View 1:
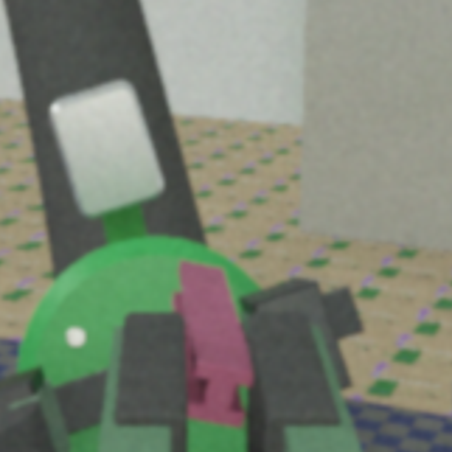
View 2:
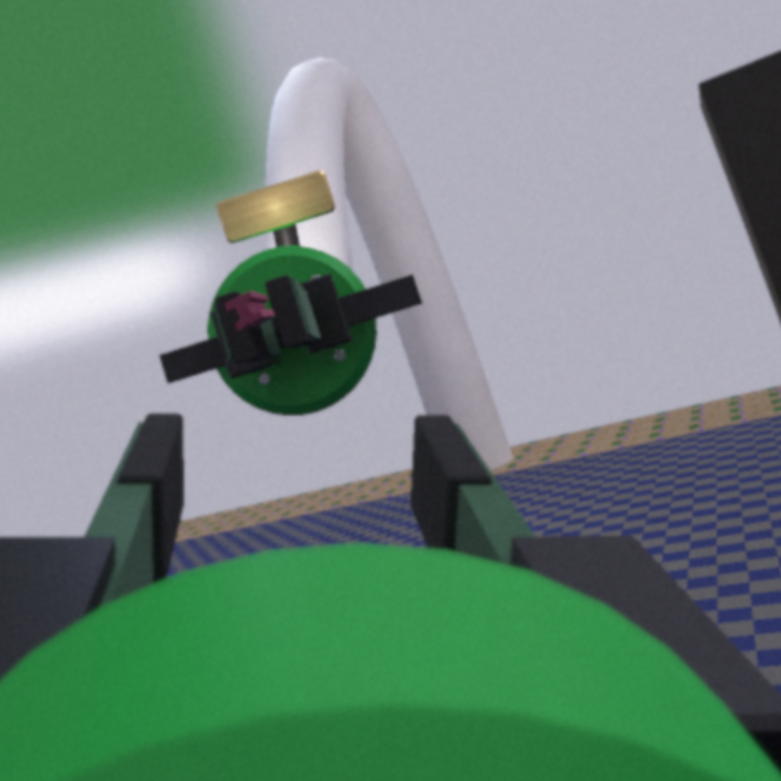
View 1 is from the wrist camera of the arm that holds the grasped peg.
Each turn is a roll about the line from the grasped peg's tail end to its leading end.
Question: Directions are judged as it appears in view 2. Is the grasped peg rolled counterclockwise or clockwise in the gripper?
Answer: Counterclockwise
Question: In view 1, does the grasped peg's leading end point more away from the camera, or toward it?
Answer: Away
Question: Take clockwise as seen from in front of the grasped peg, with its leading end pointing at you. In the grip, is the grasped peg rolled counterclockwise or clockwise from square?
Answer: Counterclockwise
